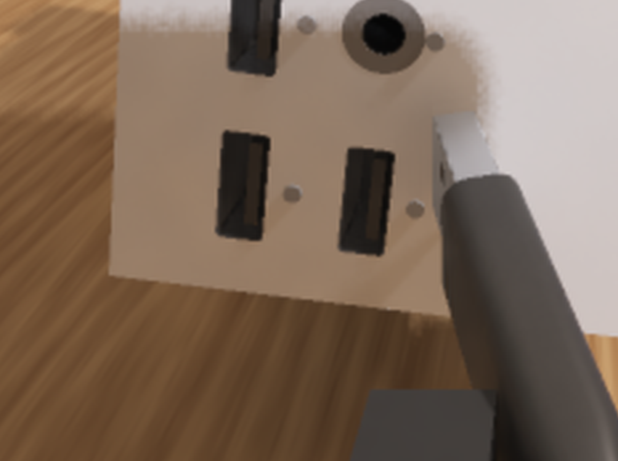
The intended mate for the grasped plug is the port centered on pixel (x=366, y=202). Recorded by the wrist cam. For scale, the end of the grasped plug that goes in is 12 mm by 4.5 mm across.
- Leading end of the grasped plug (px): [453, 160]
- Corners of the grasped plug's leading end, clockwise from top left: [431, 114], [474, 108], [474, 203], [432, 210]
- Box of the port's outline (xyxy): [336, 145, 395, 257]
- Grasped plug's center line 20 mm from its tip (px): [499, 290]
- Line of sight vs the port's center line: 30°
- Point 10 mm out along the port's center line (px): [346, 251]
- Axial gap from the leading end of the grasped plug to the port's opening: 2 mm
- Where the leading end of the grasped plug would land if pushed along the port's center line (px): [455, 153]
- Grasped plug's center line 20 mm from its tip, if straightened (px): [426, 262]

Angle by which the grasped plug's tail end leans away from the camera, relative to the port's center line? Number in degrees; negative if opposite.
4

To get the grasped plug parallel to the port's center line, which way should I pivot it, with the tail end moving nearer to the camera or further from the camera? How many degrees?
4° nearer

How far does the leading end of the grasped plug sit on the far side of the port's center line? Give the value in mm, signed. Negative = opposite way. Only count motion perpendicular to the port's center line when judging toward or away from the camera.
-9

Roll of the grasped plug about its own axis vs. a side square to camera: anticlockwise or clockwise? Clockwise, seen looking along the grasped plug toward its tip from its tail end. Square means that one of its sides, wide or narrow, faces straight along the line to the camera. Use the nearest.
Clockwise

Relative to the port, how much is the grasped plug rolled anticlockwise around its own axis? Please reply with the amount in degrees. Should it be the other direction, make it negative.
7

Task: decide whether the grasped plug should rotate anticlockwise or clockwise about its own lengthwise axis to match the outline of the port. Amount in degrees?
7° clockwise

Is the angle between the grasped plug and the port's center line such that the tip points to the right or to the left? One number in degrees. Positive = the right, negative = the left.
-20

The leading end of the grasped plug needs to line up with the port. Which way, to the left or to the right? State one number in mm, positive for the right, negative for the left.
-7

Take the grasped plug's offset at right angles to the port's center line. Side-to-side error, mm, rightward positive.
7 mm
